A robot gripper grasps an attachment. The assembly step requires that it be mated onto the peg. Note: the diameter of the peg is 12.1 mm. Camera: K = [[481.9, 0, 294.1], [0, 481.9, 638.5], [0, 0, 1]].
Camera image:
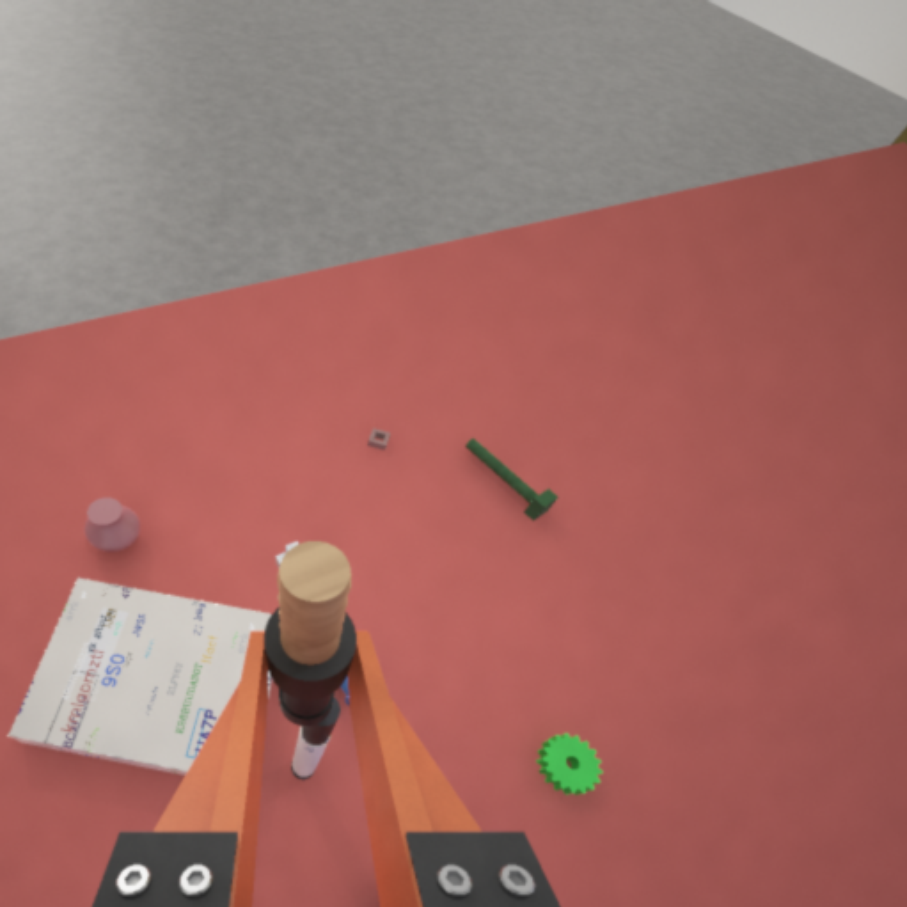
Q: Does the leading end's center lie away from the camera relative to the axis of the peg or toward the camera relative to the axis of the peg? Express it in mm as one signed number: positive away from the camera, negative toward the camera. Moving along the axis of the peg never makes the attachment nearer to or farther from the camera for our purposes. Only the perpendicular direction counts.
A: 0.6
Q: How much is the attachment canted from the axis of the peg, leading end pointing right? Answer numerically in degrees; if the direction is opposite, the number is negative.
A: 2
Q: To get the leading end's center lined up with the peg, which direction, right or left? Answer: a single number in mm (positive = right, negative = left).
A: 6.9
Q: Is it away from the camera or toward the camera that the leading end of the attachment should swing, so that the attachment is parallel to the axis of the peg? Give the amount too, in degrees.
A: Toward, 1 degree
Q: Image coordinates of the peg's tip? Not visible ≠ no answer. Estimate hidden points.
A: (323, 709)
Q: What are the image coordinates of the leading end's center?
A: (305, 700)
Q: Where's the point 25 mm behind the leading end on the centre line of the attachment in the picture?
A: (307, 676)
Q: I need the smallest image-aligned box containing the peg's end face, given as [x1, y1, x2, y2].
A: [306, 693, 340, 726]
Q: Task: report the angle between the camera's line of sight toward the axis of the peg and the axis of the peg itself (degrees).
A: 17 degrees
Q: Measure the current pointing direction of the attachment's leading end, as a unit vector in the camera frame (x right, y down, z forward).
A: [0.00, 0.41, 0.91]
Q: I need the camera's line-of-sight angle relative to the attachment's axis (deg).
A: 17 degrees
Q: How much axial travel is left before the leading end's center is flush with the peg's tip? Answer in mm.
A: 2.0 mm
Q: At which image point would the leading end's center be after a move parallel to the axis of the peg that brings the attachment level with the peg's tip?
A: (305, 702)
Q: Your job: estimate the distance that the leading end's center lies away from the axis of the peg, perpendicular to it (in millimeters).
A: 6.9 mm
